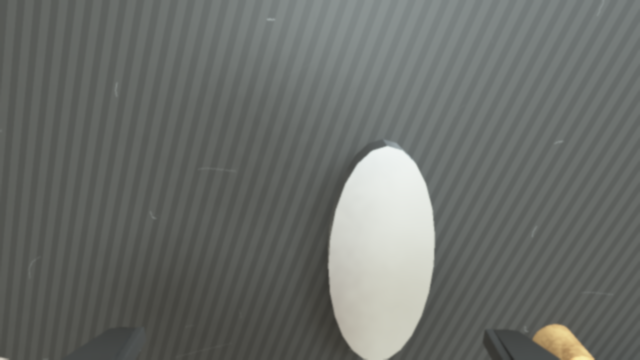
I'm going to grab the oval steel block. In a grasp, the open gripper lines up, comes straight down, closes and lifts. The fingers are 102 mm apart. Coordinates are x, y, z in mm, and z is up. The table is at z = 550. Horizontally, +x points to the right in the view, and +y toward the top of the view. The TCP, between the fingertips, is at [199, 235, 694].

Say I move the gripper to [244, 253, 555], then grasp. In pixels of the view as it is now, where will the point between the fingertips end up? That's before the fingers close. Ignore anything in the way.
[387, 153]

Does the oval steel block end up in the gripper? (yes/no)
no
